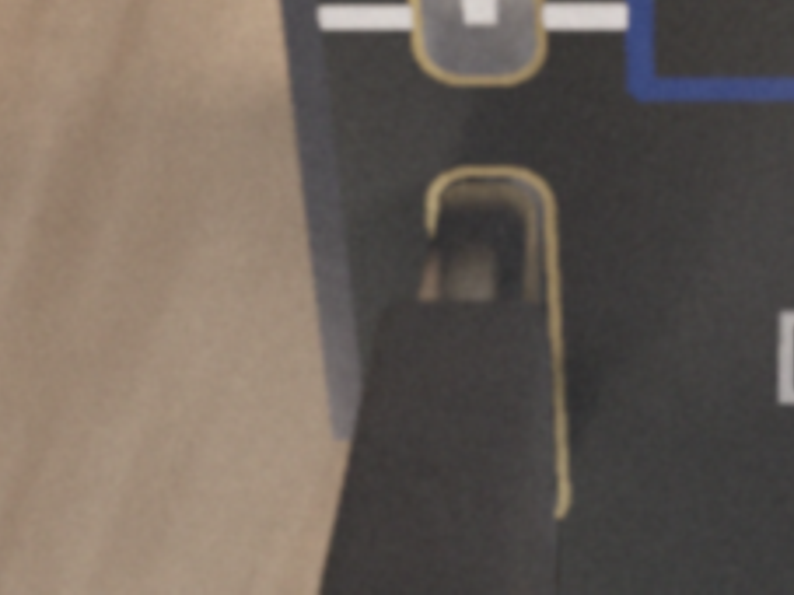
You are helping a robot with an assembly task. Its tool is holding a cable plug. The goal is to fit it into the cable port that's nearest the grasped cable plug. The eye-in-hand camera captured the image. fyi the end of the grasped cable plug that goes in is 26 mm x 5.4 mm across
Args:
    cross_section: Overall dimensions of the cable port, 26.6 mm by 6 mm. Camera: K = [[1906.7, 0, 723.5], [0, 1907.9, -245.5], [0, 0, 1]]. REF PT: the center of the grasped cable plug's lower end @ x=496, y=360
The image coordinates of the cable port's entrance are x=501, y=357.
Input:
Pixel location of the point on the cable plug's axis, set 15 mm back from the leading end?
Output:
x=467, y=573
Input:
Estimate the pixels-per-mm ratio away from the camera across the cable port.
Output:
13.0
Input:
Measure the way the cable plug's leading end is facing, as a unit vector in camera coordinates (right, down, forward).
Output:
[-0.01, -0.44, 0.90]
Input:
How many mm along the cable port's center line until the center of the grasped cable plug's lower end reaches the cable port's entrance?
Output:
0.2 mm
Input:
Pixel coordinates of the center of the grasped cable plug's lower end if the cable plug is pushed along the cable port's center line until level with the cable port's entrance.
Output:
x=497, y=358
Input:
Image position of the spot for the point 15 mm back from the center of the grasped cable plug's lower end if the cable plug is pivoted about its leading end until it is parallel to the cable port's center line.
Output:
x=466, y=573
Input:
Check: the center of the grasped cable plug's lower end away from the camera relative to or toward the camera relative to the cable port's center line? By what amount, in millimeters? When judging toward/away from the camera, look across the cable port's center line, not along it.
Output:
Away, 0.1 mm
